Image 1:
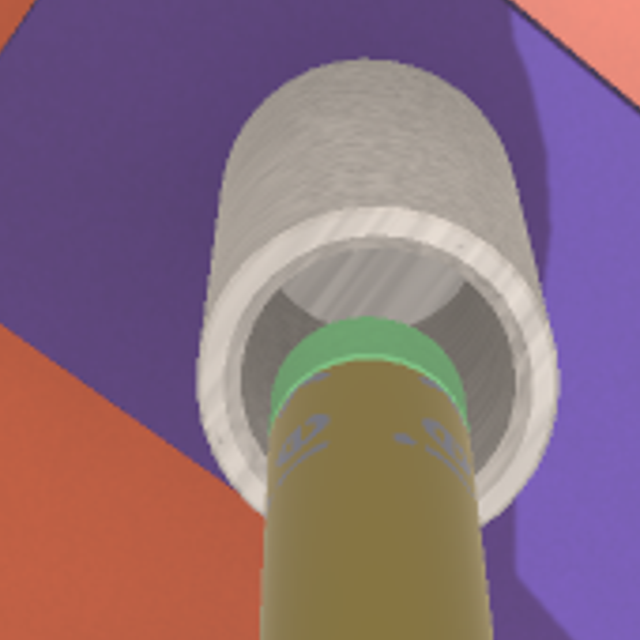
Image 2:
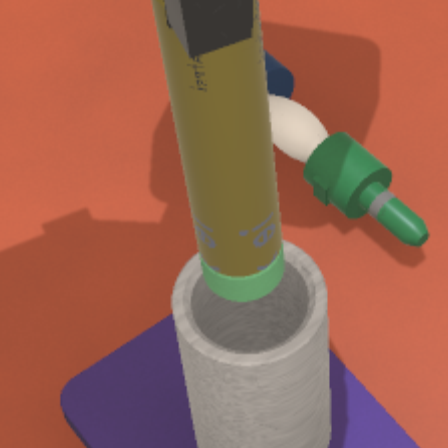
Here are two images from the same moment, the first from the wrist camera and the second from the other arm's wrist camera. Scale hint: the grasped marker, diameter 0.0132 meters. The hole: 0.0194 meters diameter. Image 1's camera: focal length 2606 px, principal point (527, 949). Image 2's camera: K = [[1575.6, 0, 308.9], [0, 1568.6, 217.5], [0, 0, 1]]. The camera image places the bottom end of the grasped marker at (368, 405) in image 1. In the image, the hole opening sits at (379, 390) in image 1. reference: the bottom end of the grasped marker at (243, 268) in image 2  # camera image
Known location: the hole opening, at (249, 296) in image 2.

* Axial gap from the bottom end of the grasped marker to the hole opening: 6.5 mm
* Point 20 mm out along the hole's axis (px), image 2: (242, 227)
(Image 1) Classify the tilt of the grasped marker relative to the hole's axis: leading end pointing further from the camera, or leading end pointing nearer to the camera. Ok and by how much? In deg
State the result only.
Nearer, 3°
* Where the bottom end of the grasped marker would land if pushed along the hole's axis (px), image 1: (366, 375)
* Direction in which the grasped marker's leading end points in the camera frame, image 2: [0.04, 0.53, 0.85]
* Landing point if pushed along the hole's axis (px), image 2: (246, 290)
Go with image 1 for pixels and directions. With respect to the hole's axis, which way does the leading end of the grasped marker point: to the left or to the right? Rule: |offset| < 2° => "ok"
ok
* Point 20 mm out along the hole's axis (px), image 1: (384, 491)
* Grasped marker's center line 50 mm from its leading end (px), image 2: (216, 80)
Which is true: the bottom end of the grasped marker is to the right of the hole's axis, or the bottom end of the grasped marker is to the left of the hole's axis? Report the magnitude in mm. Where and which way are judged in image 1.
Left, 0.8 mm
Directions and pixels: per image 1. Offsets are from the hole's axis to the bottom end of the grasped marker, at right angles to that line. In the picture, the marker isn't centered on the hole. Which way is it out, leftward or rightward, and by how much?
Leftward, 0.8 mm
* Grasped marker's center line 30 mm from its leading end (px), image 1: (374, 598)
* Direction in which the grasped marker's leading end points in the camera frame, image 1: [-0.06, -0.55, 0.83]
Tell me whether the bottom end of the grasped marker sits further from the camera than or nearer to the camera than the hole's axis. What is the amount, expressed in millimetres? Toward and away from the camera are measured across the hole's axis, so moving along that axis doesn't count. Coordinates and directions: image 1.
Nearer, 1.1 mm
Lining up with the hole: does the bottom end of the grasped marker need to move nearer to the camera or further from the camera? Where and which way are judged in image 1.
Further
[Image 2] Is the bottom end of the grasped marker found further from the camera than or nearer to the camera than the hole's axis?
Further
